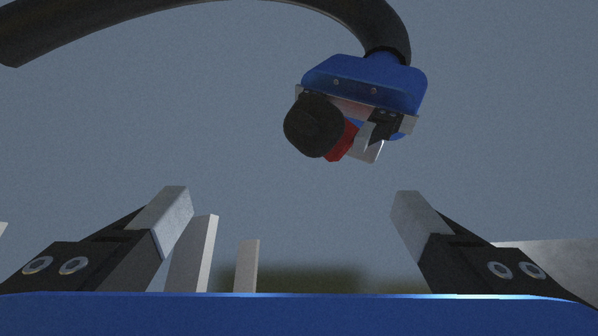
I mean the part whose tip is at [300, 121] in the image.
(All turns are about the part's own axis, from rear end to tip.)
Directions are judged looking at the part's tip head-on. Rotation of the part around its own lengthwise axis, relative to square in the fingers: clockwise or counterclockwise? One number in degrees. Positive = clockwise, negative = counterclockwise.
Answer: 20
